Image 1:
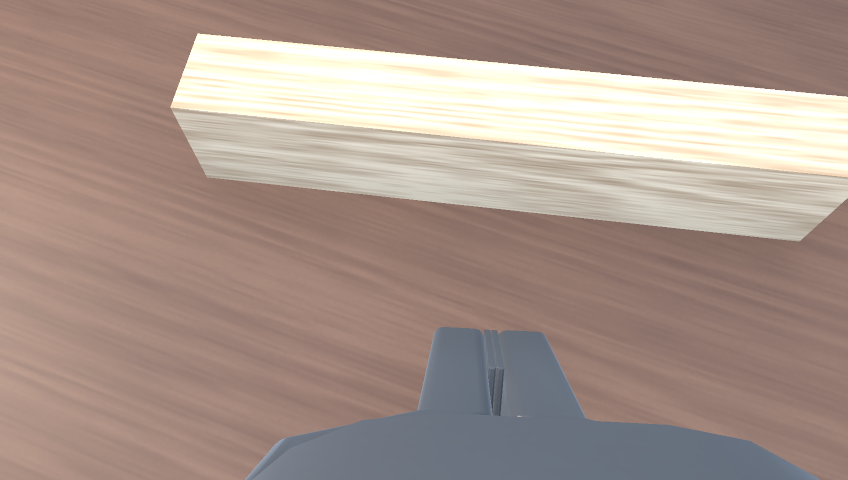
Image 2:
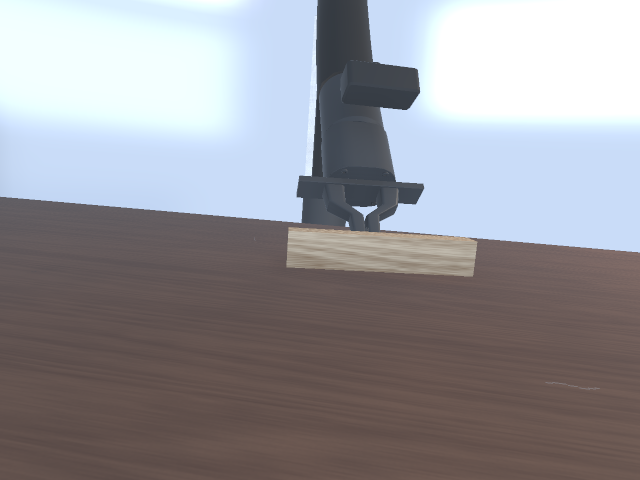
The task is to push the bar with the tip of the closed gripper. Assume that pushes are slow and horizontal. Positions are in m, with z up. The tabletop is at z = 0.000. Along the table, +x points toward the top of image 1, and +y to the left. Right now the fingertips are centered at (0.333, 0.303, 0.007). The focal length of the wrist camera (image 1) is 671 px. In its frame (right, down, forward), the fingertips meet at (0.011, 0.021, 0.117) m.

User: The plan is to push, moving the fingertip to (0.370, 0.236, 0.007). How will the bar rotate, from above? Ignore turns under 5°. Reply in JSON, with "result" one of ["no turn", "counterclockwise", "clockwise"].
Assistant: {"result": "counterclockwise"}
